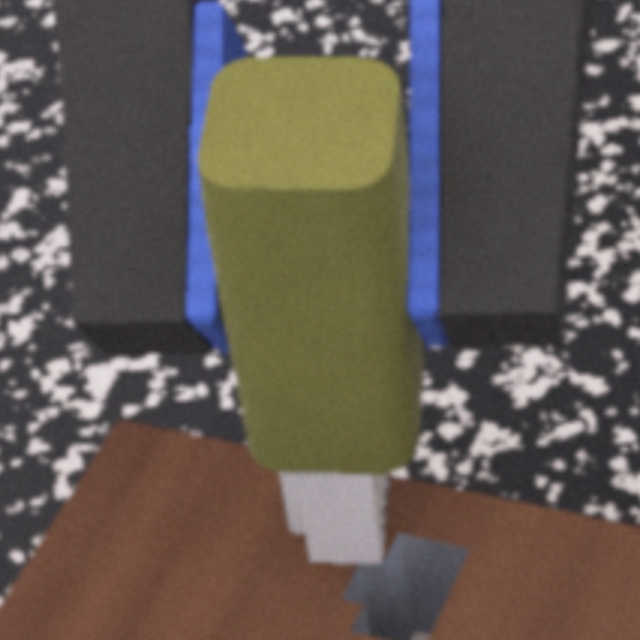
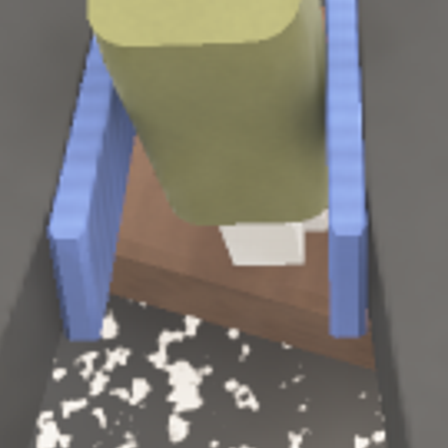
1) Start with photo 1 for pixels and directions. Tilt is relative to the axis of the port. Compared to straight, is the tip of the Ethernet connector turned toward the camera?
No
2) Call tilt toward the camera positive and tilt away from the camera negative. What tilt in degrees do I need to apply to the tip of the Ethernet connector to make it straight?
+6°
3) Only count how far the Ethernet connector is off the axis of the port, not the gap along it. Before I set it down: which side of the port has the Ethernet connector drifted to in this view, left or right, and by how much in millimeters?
Left, 4.1 millimeters
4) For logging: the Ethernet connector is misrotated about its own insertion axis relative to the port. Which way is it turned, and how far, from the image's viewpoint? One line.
counterclockwise 16 degrees
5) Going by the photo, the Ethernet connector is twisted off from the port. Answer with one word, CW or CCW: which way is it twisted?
CCW
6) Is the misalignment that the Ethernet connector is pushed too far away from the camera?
Yes
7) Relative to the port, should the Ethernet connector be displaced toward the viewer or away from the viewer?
Toward the viewer
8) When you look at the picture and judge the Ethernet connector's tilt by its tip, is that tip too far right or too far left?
The tip is too far left.
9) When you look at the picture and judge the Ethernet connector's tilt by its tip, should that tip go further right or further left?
The tip should go further right.
